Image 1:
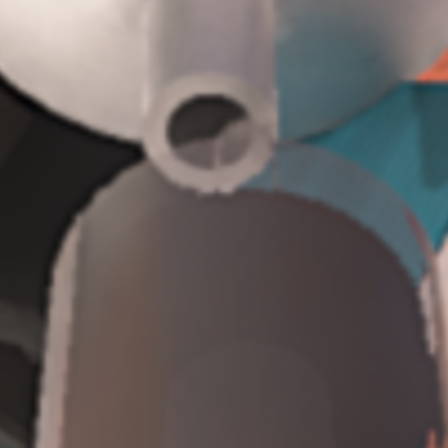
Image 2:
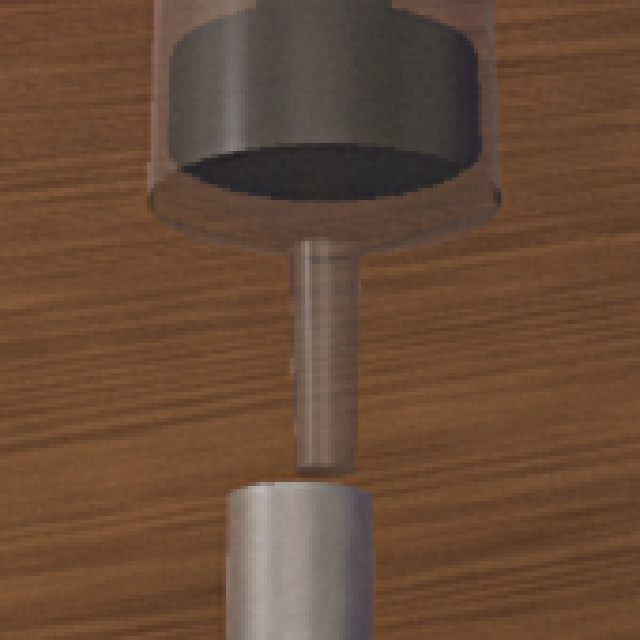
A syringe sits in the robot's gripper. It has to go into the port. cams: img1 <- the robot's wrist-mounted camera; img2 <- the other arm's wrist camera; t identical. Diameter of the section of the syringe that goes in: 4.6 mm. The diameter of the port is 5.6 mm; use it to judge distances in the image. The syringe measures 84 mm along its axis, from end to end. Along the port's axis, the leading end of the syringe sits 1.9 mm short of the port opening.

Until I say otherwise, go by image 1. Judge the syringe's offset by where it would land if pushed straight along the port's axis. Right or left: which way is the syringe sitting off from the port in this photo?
right
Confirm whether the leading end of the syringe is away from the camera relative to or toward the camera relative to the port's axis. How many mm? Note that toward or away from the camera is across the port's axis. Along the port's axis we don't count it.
Toward, 0.2 mm
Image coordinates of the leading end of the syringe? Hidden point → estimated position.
x=246, y=145
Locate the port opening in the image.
x=209, y=131
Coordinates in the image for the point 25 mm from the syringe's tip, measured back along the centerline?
x=248, y=397
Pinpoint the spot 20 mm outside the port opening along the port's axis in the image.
x=207, y=323
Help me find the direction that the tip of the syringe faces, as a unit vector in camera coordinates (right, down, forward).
[-0.01, -0.36, 0.93]
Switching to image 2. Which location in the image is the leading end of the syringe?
x=326, y=471
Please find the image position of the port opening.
x=300, y=498
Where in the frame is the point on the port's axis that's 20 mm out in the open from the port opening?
x=300, y=172
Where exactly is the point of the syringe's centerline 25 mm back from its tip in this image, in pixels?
x=324, y=79
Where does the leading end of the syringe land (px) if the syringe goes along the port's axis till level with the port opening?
x=326, y=504
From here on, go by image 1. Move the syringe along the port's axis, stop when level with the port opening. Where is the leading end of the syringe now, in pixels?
x=246, y=128
